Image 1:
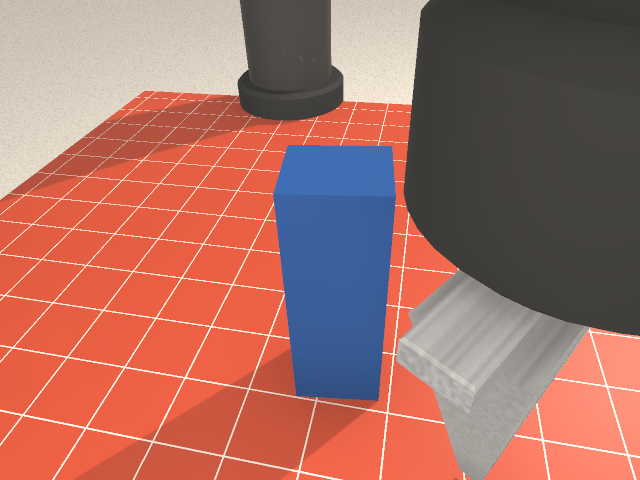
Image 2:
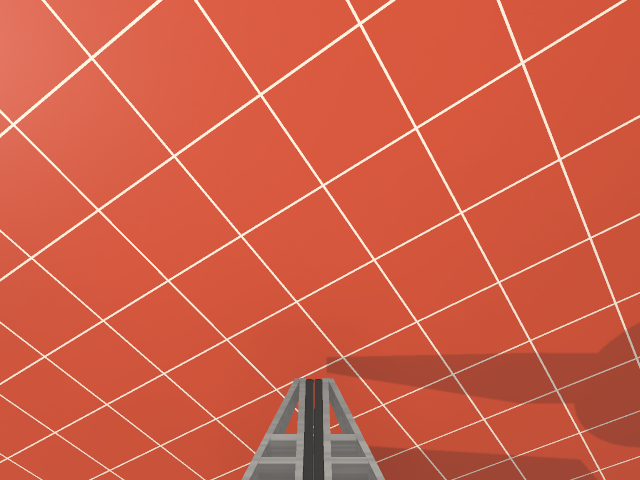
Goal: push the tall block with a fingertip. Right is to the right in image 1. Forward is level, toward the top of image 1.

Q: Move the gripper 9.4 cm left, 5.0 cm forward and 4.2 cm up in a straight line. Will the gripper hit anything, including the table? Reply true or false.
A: true
